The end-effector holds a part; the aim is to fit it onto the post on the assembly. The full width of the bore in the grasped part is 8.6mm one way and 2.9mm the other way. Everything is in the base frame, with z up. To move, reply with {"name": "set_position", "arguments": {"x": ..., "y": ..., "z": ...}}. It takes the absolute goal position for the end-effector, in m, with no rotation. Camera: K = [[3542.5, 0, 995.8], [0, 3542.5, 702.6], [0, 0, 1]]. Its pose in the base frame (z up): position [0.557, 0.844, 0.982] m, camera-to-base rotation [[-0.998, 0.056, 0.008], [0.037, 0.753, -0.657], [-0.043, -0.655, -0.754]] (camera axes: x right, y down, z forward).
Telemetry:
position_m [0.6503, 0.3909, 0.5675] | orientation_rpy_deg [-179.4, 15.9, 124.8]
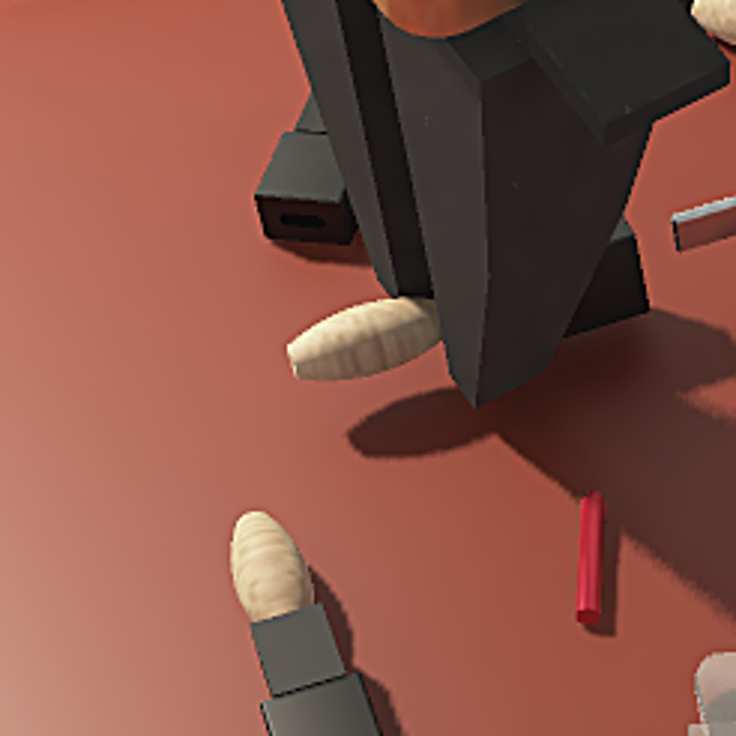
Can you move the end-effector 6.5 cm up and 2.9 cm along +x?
{"name": "set_position", "arguments": {"x": 0.6793, "y": 0.3909, "z": 0.6325}}
